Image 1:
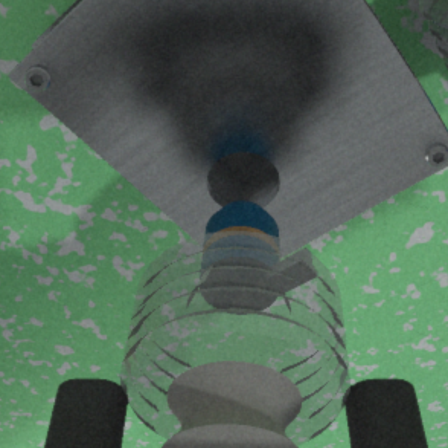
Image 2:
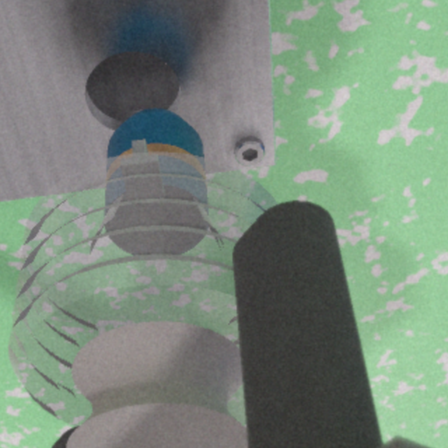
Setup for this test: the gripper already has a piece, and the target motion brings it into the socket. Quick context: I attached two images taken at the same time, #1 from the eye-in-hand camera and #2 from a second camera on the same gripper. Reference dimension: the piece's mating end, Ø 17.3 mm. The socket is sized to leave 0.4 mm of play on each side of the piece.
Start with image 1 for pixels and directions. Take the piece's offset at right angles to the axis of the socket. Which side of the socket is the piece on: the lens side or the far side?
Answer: the far side
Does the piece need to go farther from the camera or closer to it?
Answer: Closer to the camera, by 4.6 mm.
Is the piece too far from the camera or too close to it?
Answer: Too far from the camera, by 4.6 mm.
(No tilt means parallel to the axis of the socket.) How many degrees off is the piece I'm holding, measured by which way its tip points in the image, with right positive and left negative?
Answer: 2°
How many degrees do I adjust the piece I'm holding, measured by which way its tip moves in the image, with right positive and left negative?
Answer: -2°
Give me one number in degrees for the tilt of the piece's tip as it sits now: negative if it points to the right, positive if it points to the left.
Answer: -2°
